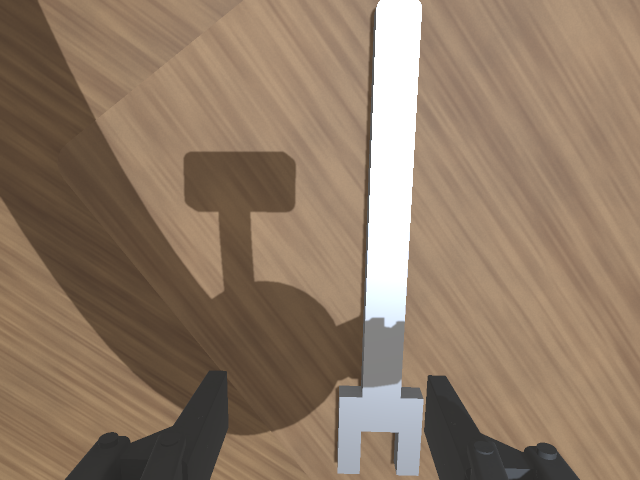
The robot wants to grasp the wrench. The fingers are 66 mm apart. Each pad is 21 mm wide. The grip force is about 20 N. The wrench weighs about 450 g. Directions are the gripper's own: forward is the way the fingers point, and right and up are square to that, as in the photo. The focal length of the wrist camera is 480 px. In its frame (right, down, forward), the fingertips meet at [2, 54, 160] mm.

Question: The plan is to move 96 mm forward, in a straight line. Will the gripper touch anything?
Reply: Yes

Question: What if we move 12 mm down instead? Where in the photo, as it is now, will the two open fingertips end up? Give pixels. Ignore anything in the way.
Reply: [227, 432] and [422, 437]
